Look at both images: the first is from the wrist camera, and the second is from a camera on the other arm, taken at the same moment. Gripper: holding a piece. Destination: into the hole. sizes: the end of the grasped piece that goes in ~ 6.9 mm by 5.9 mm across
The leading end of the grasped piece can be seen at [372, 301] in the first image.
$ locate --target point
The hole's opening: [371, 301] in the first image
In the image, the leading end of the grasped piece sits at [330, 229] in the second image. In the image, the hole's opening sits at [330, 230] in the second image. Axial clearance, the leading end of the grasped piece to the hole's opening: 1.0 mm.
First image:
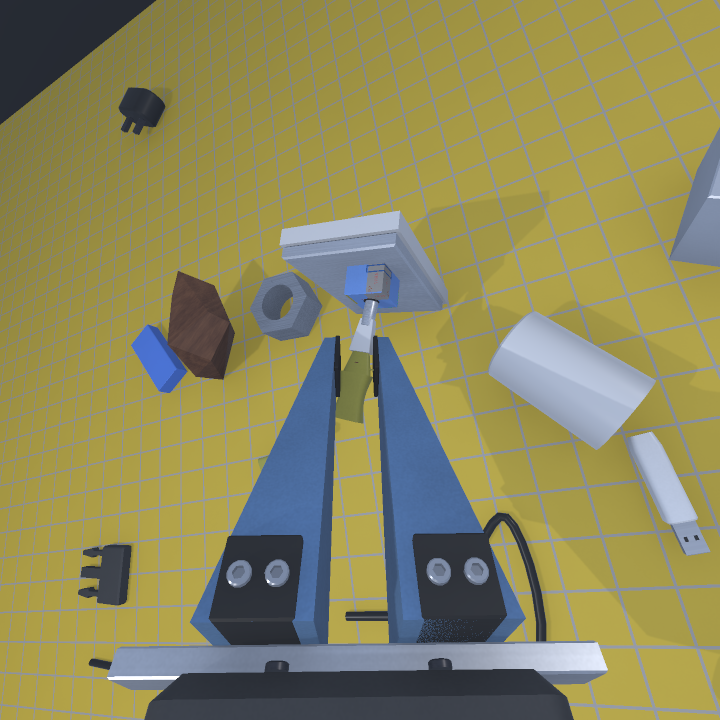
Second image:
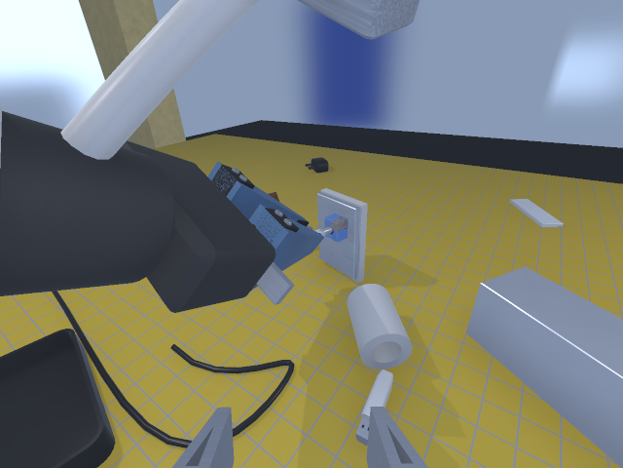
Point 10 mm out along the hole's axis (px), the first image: [369, 322]
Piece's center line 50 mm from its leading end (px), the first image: [348, 412]
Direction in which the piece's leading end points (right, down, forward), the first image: [0.21, -0.97, 0.11]
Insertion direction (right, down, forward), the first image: [0.10, -0.97, 0.20]
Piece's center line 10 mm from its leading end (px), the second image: [321, 232]
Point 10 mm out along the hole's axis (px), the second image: [322, 233]
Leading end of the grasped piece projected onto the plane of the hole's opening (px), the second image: [331, 228]
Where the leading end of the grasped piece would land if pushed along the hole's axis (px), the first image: [372, 299]
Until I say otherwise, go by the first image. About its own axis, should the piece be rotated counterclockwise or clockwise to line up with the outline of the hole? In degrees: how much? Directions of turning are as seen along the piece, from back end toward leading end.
Hard to tell from this view: somewhere between 17 degrees clockwise and 14 degrees counterclockwise. A closer look or another angle would help.
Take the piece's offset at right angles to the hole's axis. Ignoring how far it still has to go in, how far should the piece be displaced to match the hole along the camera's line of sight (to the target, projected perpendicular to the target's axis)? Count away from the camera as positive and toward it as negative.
+2.1 mm
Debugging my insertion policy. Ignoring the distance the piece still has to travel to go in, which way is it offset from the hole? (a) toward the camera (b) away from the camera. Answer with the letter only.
a
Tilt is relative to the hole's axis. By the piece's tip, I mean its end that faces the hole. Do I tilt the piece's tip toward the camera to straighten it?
No.
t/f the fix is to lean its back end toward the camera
true
